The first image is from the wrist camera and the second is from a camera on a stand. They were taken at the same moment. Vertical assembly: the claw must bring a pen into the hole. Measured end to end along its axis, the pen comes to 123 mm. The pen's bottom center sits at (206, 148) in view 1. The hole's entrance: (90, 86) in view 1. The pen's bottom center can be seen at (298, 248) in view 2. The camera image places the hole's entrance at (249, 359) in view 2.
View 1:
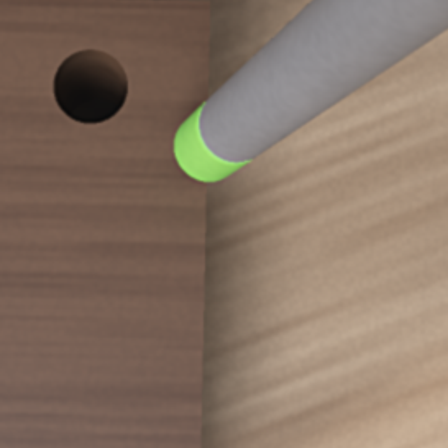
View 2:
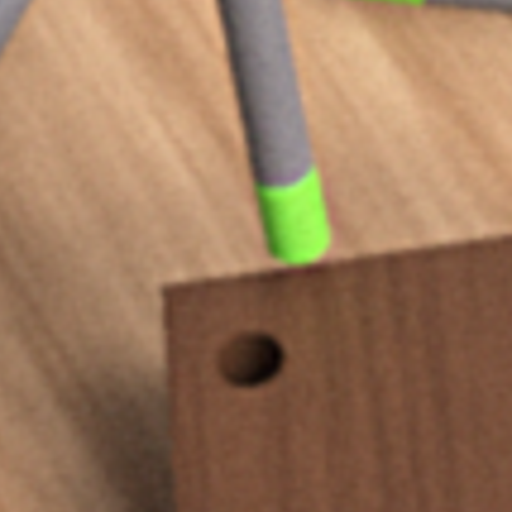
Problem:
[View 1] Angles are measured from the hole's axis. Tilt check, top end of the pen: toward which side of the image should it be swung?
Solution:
Left
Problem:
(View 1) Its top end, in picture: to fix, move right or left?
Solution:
left
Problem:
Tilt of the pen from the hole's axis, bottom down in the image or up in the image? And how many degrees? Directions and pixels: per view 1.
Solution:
0.2° down
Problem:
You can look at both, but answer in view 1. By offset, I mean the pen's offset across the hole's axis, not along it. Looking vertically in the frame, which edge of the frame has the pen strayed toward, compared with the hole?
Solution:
The bottom edge
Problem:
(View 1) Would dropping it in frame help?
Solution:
No
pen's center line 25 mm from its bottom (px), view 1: (271, 96)
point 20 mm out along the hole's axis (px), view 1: (82, 38)
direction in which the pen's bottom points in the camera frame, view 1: [-0.18, 0.03, 0.98]
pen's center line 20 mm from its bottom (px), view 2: (272, 117)
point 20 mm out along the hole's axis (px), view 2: (225, 252)
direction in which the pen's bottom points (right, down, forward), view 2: [0.07, 0.79, 0.62]
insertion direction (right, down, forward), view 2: [0.04, 0.67, 0.74]
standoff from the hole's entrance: 3.4 mm
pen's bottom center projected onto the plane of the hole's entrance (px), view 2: (302, 266)
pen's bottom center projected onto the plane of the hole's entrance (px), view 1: (204, 154)
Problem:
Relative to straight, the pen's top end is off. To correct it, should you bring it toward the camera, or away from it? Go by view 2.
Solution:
toward
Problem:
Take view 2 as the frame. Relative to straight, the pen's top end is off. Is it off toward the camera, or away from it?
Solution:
away
